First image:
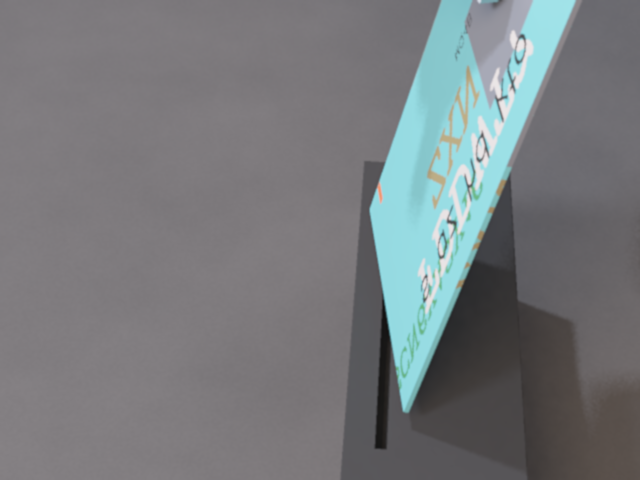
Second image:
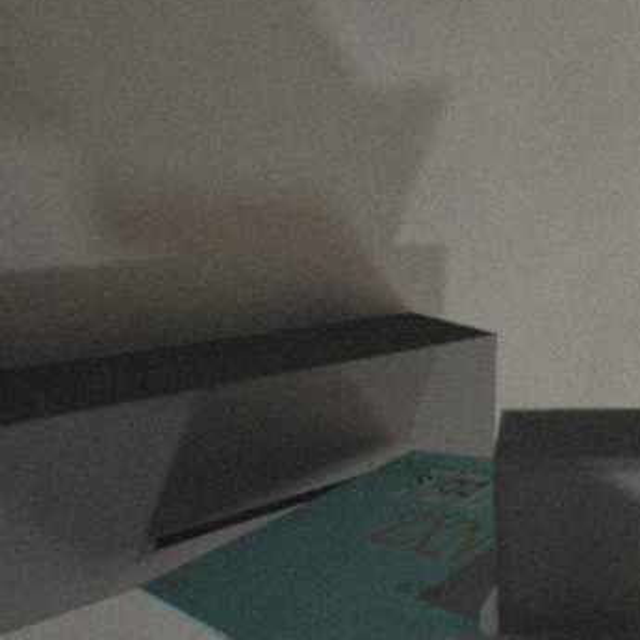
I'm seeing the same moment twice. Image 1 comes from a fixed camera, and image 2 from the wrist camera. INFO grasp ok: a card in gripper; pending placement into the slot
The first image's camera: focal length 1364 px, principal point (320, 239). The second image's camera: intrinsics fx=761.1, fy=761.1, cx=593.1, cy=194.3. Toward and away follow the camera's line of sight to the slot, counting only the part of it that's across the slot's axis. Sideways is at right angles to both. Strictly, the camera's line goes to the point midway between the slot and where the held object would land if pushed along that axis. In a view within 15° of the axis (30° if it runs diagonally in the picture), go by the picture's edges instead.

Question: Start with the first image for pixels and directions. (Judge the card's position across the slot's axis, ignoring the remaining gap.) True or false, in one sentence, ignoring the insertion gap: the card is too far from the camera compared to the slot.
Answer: True, it is too far from the camera.

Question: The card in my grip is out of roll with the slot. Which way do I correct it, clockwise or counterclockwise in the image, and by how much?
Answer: Clockwise, by 9.0°.

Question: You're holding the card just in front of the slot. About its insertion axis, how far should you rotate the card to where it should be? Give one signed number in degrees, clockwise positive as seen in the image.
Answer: +9.0°

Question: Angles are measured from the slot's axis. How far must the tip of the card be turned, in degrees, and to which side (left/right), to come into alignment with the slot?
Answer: 12.0 degrees, right

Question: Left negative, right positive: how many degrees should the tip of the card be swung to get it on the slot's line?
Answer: 12.0°
